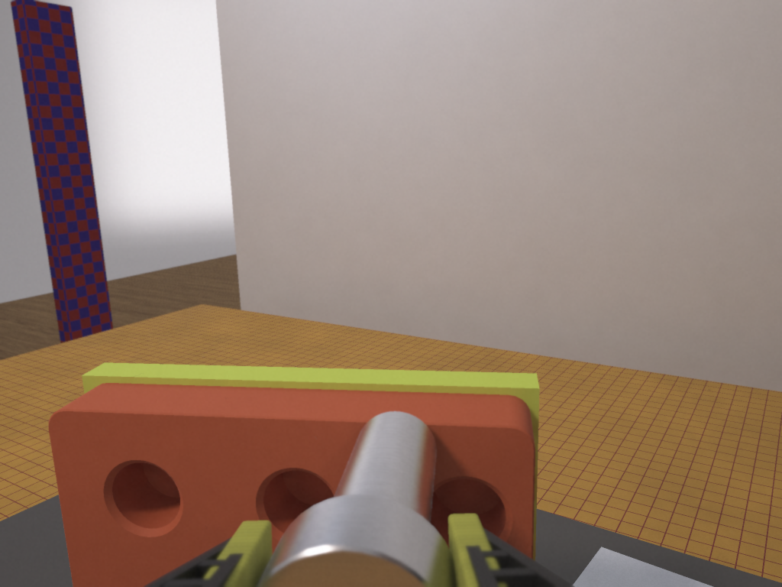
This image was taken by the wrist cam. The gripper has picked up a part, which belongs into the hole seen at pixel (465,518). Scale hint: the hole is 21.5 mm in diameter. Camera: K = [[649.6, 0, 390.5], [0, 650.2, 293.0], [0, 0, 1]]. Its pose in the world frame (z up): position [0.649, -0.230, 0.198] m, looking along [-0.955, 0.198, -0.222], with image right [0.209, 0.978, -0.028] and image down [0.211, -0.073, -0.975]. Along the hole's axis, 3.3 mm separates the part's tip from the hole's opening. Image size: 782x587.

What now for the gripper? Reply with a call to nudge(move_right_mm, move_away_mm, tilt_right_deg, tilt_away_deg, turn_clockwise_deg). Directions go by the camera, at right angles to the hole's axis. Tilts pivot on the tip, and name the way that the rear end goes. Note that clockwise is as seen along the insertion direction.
nudge(21.4, 17.4, -2, 4, 0)

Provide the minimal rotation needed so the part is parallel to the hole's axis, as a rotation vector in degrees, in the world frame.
[1, 3, -3]

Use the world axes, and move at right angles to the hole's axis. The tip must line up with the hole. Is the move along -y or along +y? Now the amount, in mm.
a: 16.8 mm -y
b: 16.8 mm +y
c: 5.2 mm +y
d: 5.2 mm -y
b

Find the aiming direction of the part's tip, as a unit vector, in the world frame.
[-0.95, 0.31, -0.06]

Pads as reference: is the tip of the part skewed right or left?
Right

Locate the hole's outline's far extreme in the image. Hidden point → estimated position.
(459, 552)

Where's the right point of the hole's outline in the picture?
(505, 527)

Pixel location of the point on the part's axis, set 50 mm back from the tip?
(370, 557)

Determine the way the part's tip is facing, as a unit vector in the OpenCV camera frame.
[0.11, -0.17, 0.98]

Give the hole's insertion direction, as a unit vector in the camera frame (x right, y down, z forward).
[0.15, -0.22, 0.96]

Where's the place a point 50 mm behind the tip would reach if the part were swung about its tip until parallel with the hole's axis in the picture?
(358, 570)

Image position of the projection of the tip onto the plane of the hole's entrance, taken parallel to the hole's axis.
(398, 444)
